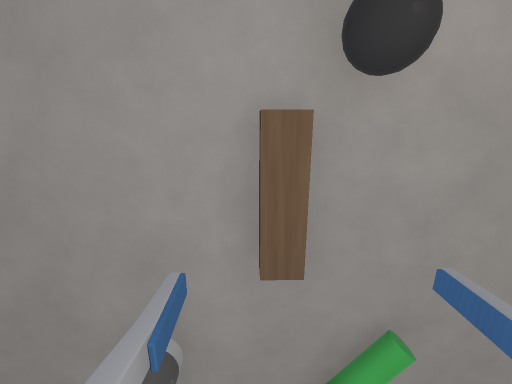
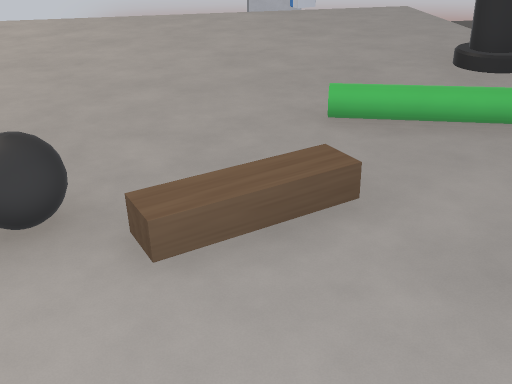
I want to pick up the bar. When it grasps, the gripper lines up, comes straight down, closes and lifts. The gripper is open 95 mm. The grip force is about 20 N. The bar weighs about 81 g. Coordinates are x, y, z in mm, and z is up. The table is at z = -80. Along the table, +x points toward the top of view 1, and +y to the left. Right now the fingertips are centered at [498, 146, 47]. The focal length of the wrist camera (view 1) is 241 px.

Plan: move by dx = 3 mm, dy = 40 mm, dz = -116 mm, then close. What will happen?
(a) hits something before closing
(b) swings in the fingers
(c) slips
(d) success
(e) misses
a
